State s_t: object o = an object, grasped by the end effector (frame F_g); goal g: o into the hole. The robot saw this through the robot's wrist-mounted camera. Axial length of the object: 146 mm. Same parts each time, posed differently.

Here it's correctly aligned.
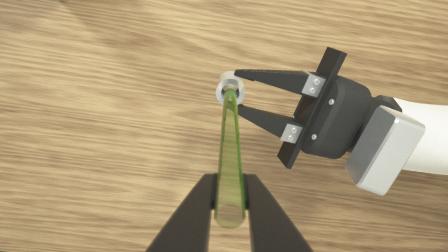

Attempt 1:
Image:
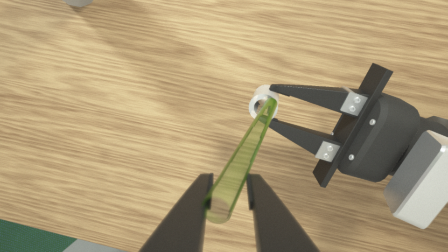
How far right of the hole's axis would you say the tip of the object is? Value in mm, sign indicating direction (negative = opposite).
5.2

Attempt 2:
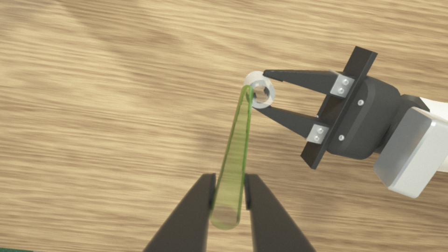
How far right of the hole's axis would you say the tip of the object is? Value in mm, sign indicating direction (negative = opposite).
-8.8
